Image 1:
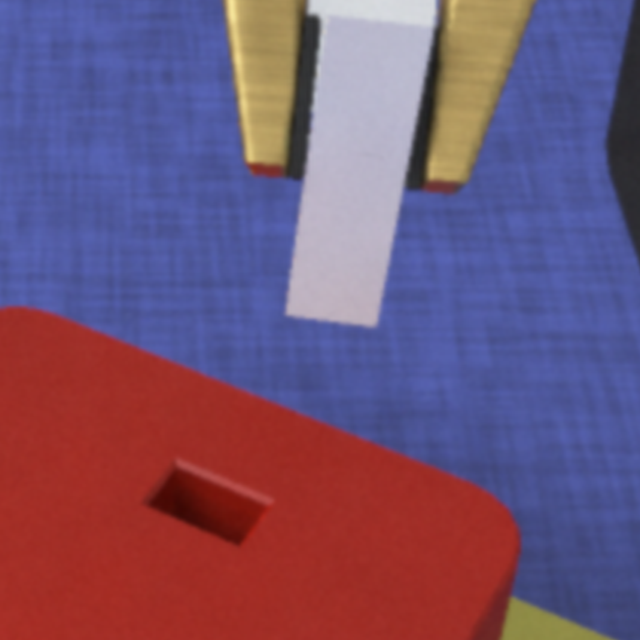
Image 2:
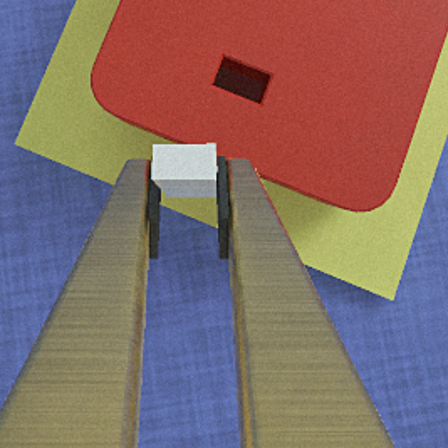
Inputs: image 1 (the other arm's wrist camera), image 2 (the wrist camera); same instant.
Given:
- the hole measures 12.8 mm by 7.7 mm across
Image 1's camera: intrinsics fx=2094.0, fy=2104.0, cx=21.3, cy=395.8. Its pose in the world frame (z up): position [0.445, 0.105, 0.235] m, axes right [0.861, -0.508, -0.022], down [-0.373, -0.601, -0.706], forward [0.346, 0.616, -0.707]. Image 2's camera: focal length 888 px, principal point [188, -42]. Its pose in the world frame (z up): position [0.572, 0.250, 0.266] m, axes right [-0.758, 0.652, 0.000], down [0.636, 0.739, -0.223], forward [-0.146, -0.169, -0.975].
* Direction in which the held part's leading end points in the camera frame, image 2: [0.04, 0.32, 0.95]
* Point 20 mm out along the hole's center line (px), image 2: [247, 72]
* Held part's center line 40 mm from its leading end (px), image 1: [372, 62]
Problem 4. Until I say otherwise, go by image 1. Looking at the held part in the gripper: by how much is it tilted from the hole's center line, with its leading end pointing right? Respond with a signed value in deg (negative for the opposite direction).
-1.9
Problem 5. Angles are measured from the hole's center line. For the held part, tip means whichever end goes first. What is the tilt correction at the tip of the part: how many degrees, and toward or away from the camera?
5.9° toward the camera
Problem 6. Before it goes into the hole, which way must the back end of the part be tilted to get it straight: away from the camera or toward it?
The back end must be tilted 5.9° away from the camera.
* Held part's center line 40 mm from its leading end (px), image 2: [185, 166]
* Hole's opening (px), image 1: [208, 501]
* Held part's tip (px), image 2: [192, 183]
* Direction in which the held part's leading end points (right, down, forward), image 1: [0.00, 0.63, 0.78]
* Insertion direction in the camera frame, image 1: [0.02, 0.71, 0.71]
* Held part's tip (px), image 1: [332, 302]
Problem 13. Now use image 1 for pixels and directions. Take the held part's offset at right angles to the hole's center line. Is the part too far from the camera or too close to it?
Too far from the camera, by 24.3 mm.
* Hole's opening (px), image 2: [242, 80]
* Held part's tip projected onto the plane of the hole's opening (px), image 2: [192, 182]
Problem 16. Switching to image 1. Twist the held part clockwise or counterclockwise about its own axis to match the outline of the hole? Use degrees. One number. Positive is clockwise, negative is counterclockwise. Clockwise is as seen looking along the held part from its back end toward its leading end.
21.7
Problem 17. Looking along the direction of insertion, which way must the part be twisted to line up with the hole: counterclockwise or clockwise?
clockwise
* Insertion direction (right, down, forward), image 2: [0.00, 0.22, 0.97]
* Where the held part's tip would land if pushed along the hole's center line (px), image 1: [324, 372]
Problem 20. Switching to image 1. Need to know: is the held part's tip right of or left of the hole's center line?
Right
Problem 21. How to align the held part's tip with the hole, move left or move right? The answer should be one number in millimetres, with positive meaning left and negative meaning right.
13.2
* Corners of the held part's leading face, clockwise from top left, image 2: [168, 170], [217, 169], [217, 197], [167, 197]
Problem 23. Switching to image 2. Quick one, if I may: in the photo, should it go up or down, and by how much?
Up, 24.7 mm
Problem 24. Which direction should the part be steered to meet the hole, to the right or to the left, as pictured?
It should be steered to the right.
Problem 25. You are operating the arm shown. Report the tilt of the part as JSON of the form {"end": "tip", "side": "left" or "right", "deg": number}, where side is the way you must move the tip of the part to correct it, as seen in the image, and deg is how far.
{"end": "tip", "side": "left", "deg": 2.0}
